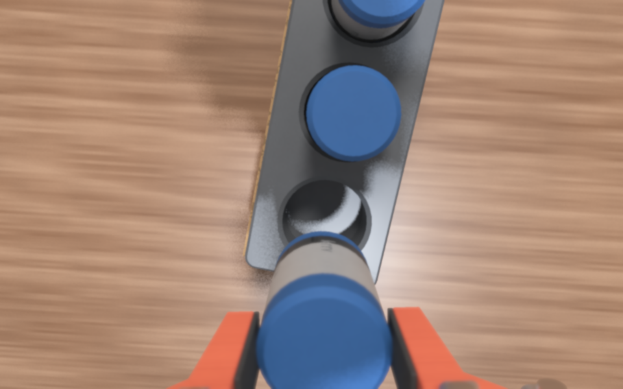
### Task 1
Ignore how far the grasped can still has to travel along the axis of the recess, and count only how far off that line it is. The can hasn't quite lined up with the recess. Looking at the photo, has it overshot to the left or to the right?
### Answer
It has overshot to the left.

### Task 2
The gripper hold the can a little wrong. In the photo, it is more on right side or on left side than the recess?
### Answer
Left side

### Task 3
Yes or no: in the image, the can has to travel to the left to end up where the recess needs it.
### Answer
No

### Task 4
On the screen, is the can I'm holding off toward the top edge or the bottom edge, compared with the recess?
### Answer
bottom

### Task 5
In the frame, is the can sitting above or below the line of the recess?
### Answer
Below
